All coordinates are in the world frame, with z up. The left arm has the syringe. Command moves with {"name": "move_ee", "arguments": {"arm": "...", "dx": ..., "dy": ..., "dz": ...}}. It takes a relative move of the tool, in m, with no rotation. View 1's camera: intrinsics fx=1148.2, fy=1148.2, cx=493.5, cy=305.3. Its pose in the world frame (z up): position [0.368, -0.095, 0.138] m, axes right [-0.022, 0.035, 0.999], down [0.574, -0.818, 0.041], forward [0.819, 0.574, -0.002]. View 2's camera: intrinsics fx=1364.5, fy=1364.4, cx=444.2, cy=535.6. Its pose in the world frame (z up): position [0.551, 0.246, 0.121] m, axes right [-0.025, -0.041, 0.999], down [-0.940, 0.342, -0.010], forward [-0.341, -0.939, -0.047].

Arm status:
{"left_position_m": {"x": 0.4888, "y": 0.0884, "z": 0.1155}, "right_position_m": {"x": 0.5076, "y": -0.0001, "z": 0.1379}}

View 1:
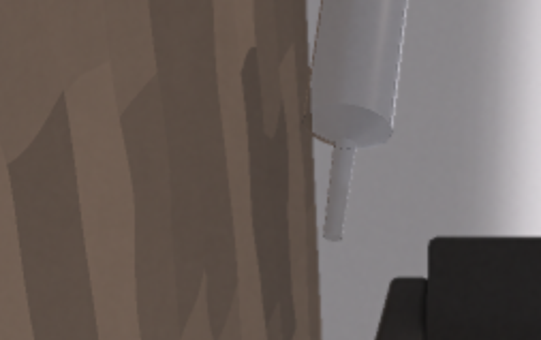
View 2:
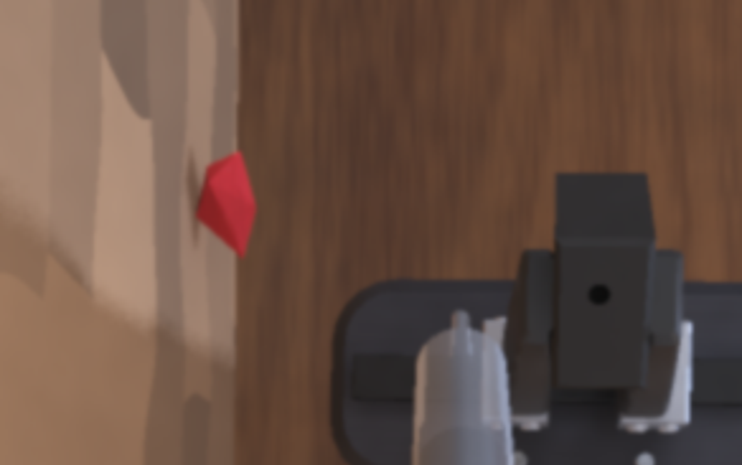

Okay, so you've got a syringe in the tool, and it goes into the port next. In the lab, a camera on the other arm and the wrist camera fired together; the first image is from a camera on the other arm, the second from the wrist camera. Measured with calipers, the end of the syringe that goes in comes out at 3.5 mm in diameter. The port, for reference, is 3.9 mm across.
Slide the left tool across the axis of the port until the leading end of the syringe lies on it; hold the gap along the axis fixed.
{"name": "move_ee", "arguments": {"arm": "left", "dx": 0.0009, "dy": 0.0012, "dz": 0.0237}}
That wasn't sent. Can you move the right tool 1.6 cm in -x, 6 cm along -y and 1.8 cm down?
{"name": "move_ee", "arguments": {"arm": "right", "dx": -0.0160, "dy": -0.0600, "dz": -0.0180}}
